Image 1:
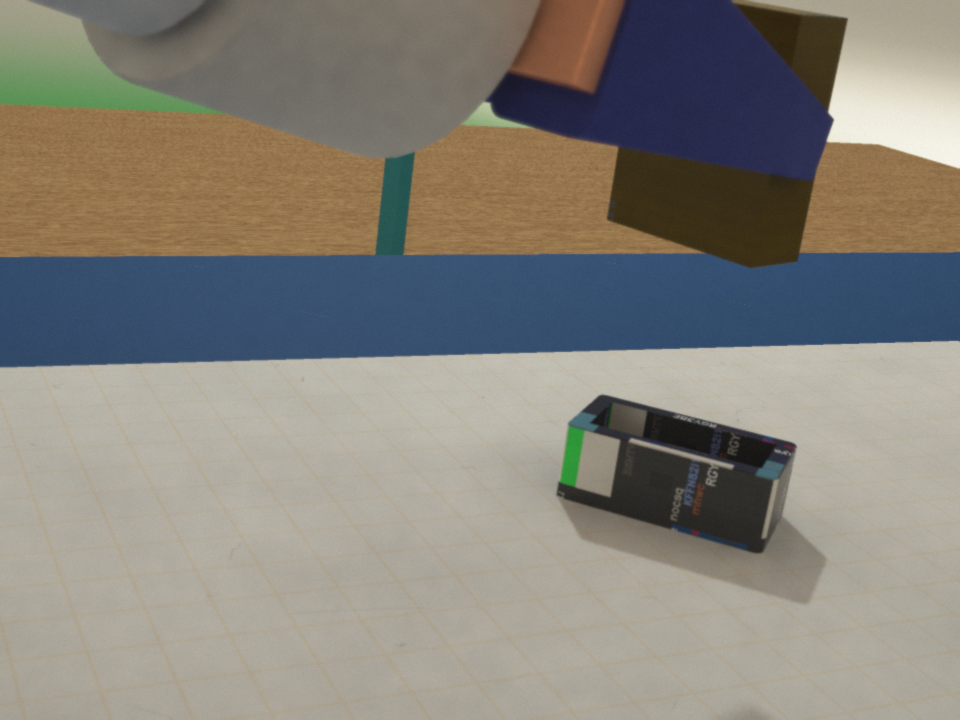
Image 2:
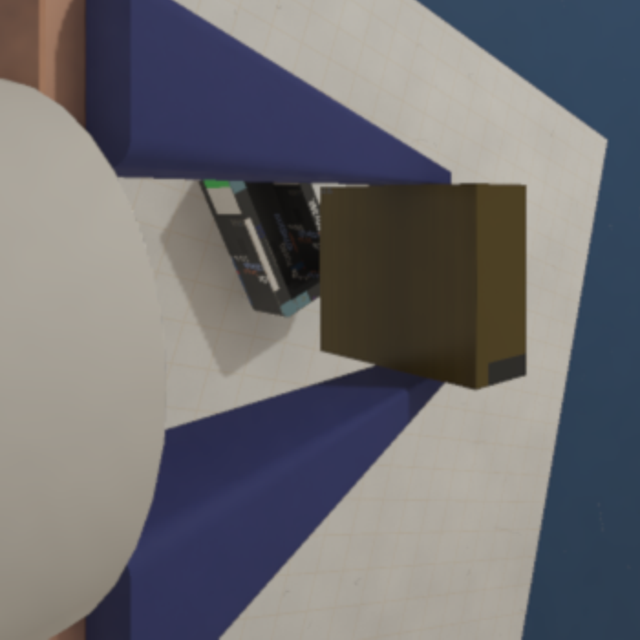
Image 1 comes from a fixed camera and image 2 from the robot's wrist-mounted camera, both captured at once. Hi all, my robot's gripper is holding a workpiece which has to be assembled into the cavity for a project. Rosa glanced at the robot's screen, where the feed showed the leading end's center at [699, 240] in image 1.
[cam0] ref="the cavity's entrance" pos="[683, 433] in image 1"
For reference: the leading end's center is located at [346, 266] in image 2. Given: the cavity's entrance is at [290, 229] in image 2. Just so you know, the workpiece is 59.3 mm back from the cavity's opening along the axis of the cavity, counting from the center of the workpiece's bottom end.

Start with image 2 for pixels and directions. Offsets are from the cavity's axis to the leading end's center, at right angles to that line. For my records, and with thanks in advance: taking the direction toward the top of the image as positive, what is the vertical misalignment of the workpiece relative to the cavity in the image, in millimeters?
-11 mm
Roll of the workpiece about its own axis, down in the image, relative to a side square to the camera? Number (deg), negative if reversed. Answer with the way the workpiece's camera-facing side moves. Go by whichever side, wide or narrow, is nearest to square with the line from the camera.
+8.6
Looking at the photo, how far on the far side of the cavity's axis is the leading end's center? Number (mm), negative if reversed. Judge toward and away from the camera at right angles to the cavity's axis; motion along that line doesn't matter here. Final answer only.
-20
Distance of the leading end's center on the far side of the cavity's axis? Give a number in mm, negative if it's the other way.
-20
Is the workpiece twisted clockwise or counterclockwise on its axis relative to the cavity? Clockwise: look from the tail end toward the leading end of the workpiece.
clockwise
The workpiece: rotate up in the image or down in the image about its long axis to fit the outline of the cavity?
down
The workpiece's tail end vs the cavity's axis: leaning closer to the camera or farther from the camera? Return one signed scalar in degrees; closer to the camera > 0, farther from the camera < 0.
0.0
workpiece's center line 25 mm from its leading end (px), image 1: [717, 141]
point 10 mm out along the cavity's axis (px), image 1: [689, 400]
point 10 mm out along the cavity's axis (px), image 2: [306, 230]
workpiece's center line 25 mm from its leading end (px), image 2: [404, 272]
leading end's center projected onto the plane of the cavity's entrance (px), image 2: [240, 255]
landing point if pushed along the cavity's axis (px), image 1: [659, 458]
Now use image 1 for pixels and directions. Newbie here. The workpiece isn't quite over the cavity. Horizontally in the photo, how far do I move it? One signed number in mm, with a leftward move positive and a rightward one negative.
-5 mm
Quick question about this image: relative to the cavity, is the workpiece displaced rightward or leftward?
It's displaced leftward.
